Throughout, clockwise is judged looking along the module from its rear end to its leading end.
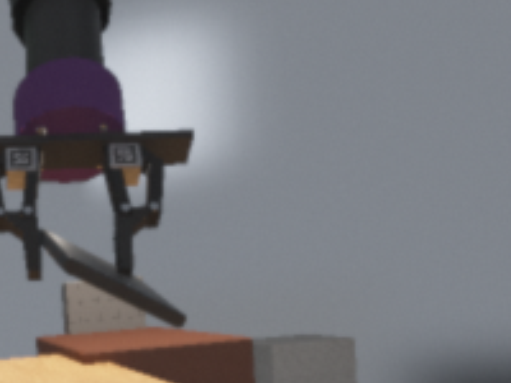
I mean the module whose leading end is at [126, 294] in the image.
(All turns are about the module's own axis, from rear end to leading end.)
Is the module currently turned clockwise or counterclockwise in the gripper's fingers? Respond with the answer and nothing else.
counterclockwise
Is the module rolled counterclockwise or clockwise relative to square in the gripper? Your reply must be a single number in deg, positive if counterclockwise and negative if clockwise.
+29.1
